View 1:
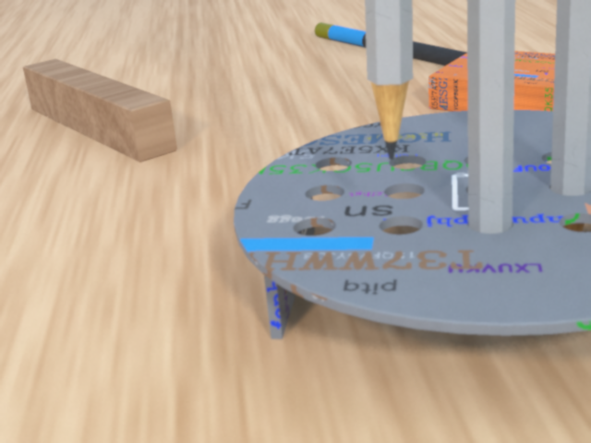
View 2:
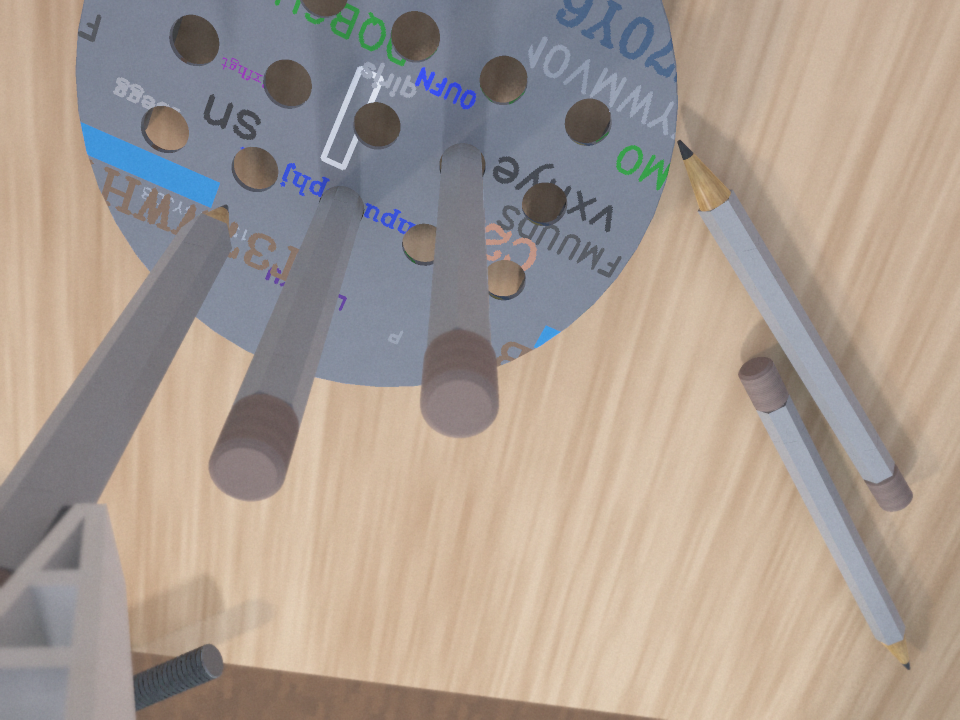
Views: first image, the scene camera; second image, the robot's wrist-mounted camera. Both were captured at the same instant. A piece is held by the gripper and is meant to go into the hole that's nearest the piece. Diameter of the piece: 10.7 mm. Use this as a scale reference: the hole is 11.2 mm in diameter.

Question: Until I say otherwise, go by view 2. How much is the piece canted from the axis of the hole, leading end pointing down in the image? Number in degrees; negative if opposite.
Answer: 0.0

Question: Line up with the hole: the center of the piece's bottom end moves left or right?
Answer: Right

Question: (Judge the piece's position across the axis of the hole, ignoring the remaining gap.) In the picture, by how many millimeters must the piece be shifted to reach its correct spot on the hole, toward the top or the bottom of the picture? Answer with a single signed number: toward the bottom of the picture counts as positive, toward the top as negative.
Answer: -2.7 mm

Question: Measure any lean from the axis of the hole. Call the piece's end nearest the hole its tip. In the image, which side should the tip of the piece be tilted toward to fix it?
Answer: Right

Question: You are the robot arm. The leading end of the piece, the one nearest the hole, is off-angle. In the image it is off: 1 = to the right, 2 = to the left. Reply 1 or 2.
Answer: 2

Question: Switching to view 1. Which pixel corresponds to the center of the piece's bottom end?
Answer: x=391, y=158

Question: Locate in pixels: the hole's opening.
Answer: x=401, y=225

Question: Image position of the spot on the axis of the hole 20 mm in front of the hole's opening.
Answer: x=398, y=151

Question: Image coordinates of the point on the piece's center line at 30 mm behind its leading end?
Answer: x=389, y=35

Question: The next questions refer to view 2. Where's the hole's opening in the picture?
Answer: x=254, y=169

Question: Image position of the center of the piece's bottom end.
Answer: x=225, y=206

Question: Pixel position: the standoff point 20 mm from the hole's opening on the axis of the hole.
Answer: x=237, y=195

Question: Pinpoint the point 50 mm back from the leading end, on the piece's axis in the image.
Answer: x=170, y=298

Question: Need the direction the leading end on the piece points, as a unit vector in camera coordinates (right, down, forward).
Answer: [-0.04, -0.46, 0.88]

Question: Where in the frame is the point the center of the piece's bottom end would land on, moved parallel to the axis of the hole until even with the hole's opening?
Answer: x=244, y=180

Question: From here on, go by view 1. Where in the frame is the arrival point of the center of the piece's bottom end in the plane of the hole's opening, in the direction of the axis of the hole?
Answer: x=394, y=231
